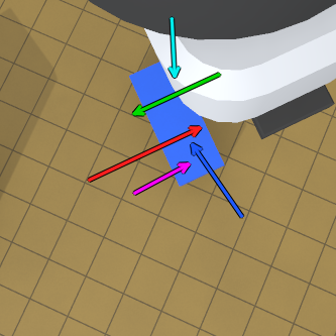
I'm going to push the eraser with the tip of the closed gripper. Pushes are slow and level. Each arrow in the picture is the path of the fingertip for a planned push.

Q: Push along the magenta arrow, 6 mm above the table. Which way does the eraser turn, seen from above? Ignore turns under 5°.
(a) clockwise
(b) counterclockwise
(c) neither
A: b
